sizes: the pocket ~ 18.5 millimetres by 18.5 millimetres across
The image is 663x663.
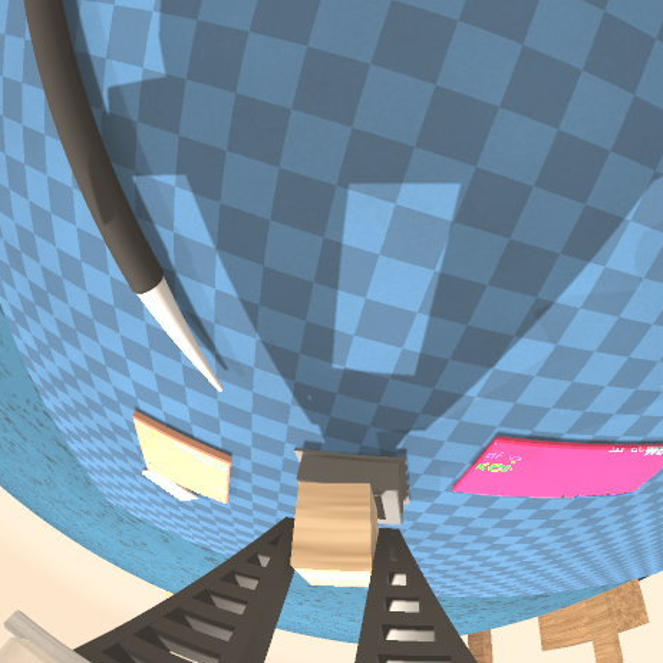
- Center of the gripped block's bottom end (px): (340, 496)
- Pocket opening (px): (352, 506)
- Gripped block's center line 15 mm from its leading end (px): (338, 547)
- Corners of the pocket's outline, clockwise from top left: (315, 490), (381, 496), (386, 519), (327, 514)
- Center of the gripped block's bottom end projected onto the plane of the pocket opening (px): (342, 484)
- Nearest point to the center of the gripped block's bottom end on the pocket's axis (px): (350, 517)
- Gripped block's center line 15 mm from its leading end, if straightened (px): (332, 546)

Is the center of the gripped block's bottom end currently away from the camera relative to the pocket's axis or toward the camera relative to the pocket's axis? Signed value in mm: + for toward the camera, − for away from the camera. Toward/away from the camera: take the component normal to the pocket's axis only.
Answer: 15.1

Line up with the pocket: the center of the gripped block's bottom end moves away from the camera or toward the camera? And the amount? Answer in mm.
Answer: 15.1 mm away

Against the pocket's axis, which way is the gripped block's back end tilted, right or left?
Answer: Right

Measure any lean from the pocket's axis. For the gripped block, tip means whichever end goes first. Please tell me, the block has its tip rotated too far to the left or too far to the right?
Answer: Too far to the left.

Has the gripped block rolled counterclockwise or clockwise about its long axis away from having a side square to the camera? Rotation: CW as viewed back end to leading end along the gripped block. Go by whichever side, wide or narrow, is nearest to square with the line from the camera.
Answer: Counterclockwise
